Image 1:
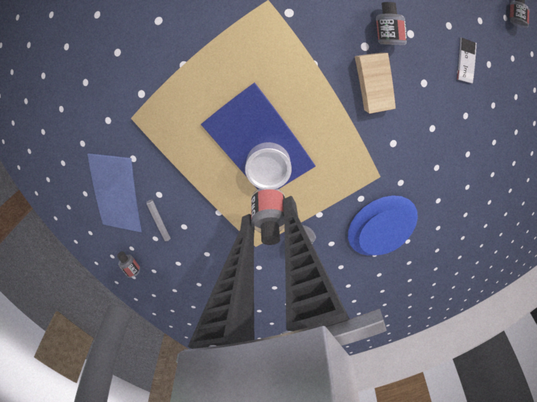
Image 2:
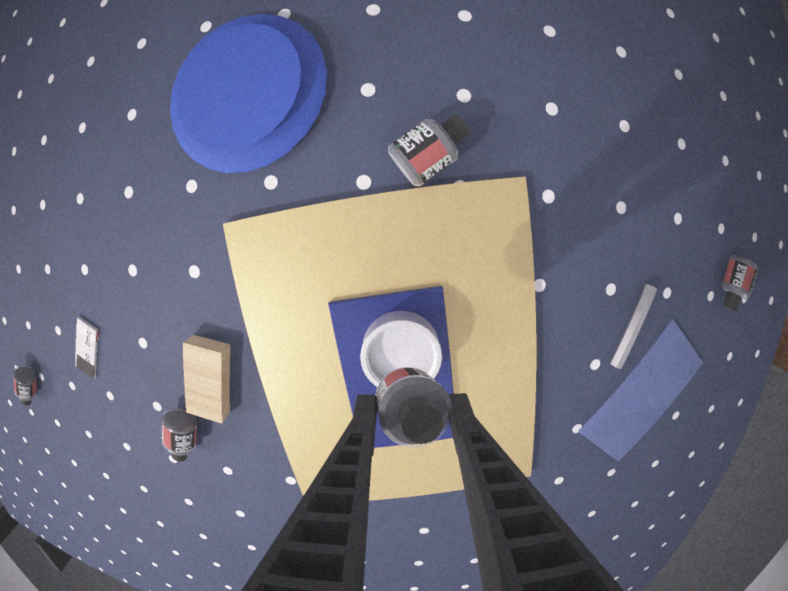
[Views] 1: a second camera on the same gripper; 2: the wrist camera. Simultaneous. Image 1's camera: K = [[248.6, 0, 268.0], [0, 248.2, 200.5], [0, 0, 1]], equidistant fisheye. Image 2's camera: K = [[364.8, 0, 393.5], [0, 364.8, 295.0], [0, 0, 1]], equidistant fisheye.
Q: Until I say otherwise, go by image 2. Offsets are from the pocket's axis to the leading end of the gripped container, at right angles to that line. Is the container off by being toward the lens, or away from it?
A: Toward the lens, 2 mm.
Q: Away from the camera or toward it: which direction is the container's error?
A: Toward the camera.
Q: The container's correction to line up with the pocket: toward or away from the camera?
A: Away
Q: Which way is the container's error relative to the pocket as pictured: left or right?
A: Right
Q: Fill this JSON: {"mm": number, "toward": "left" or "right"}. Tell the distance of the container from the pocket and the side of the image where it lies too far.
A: {"mm": 1, "toward": "right"}
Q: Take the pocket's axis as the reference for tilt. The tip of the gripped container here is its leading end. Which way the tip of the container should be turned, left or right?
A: It should be turned to the right.
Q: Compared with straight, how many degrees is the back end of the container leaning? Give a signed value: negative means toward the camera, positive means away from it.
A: -17°
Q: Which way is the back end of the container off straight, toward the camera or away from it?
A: Toward the camera, by 17°.
